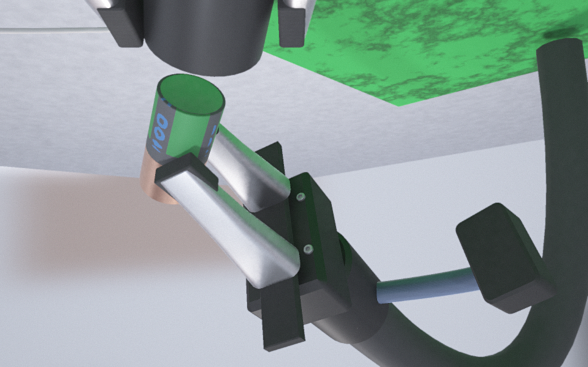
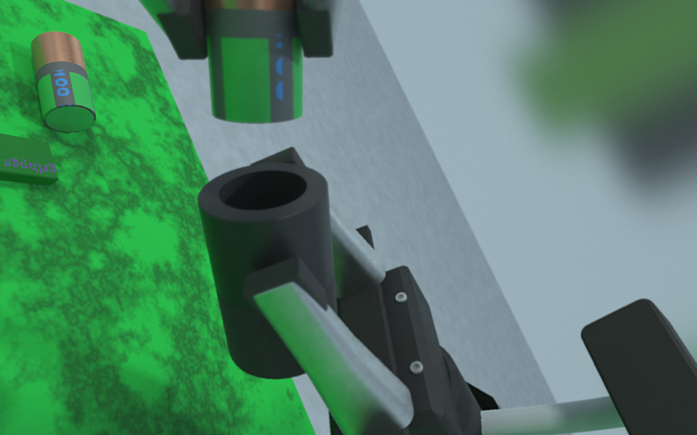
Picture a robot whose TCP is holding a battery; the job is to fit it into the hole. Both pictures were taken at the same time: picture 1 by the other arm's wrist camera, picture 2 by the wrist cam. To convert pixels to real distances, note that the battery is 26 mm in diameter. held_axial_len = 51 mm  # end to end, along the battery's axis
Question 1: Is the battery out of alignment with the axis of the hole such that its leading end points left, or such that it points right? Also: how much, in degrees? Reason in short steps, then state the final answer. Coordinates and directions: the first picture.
Leading end at [192, 93]
30 mm back along its center line: [177, 150]
If it were straight, that would be at [187, 148]
The difference has a component of 9.1 px left
At about 2.44 px/mm, that's 9.1 / 2.44 = 3.7 mm
Its rear end leans asin(3.7 / 30) = 7° that way, so its leading end points right
So: 7° right
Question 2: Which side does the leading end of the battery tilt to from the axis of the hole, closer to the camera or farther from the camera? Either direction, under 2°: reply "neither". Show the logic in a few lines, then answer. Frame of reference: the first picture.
Leading end at [192, 93]
30 mm back along its center line: [177, 150]
If it were straight, that would be at [187, 148]
The difference has a component of 3.9 px closer to the camera
At about 1.72 px/mm, that's 3.9 / 1.72 = 2.3 mm
Its rear end leans asin(2.3 / 30) = 4° that way, so its leading end points farther from the camera
So: farther
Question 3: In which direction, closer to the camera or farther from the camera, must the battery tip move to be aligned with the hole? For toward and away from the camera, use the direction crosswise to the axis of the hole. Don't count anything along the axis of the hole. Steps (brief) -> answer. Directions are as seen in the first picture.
The first picture: leading end at [192, 93], hole at [204, 40]
The second picture: leading end at [258, 114], hole at [263, 188]
Let g be the gap along the axis, d the offset away from the first picture's camera, and s the offset to the right in the first picture
s ≈ -2.5 mm
In the first picture it looks 19.8 mm out along the axis: 0.84 g - 0.55 d = 19.8
In the second picture it looks 1.5 mm across the axis (right is positive): -0.98 d - 0.17 s = 1.5
Solving: g = 22.9 mm, d = -1.1 mm
So: farther
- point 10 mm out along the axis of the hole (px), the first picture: [202, 64]
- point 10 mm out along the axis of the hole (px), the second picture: [259, 158]
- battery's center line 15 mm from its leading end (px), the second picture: [256, 61]
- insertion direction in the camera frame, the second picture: [0.05, 0.87, 0.50]
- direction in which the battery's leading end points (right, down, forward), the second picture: [-0.03, 0.92, 0.38]
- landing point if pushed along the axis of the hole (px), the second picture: [267, 185]
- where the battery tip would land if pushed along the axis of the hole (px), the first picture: [197, 41]
